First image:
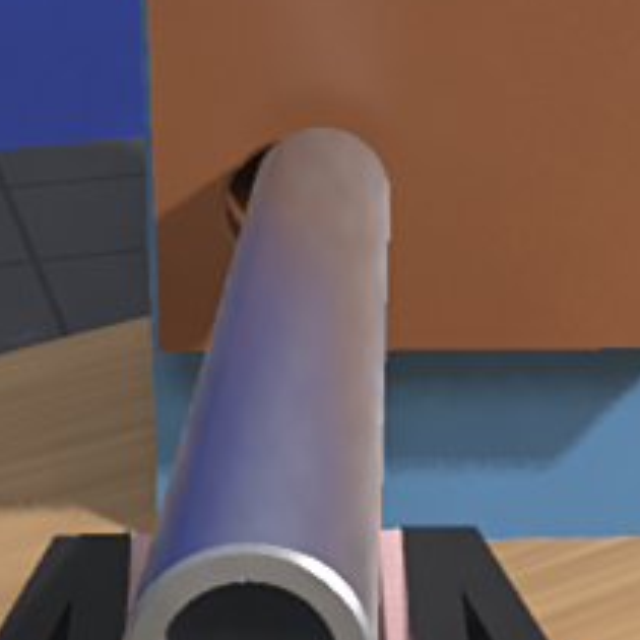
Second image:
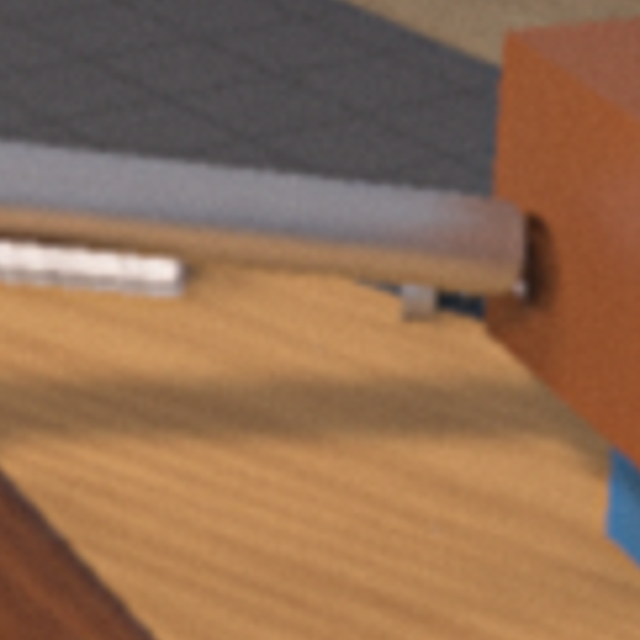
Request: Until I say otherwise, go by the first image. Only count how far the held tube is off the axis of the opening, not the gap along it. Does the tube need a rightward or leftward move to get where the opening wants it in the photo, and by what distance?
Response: Leftward, 3 mm
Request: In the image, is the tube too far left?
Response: No
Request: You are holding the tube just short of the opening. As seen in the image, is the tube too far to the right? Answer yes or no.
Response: Yes
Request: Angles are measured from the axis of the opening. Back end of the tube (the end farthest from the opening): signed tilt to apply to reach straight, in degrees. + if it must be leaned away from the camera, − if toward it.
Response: 12°
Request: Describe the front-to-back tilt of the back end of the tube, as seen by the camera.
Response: Leaning toward the camera
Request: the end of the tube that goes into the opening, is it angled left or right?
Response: right
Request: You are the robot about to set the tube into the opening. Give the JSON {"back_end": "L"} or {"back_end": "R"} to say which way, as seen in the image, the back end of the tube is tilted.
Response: {"back_end": "L"}
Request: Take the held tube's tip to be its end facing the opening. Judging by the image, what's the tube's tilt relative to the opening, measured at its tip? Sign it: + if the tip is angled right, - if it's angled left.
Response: 2°
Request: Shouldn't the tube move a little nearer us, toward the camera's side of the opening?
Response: No
